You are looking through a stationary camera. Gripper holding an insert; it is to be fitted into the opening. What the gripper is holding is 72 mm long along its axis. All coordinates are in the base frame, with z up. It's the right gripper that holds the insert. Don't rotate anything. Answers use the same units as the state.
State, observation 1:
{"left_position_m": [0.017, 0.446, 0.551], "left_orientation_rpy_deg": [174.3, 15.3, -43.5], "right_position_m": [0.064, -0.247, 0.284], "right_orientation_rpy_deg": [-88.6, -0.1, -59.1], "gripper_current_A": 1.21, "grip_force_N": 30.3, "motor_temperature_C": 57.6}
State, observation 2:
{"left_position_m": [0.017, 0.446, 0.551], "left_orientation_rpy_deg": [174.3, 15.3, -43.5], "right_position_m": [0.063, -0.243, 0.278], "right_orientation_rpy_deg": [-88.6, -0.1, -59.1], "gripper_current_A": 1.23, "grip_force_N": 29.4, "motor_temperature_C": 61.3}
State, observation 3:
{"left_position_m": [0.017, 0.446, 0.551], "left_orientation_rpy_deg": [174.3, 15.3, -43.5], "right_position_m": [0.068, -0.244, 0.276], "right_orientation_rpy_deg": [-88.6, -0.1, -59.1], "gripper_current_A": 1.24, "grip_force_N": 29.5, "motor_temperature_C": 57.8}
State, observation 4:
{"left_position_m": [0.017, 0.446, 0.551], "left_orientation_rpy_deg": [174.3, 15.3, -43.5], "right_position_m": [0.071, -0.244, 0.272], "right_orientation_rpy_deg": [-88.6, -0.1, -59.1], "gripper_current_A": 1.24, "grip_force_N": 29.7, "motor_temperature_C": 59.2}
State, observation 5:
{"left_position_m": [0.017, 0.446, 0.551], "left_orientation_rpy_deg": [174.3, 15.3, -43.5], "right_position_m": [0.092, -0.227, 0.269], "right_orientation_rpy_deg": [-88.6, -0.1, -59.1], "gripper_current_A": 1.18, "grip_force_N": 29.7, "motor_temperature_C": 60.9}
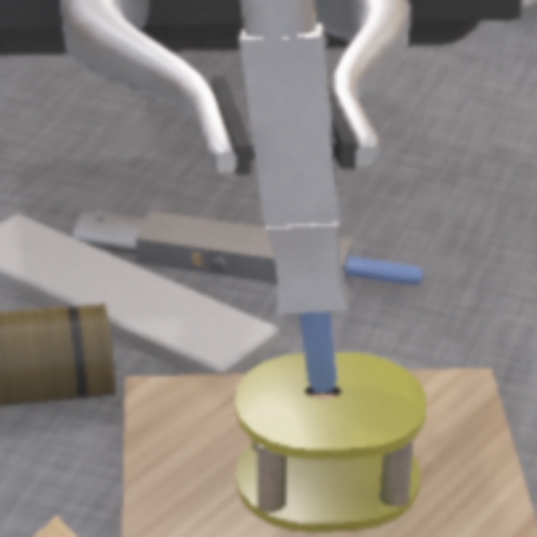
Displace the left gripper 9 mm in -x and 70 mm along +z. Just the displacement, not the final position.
[-0.009, 0.000, 0.070]
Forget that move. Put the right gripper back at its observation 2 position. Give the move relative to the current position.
[-0.029, -0.016, 0.009]
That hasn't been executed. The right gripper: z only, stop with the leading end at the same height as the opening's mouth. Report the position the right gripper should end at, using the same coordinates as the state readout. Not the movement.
[0.092, -0.227, 0.269]
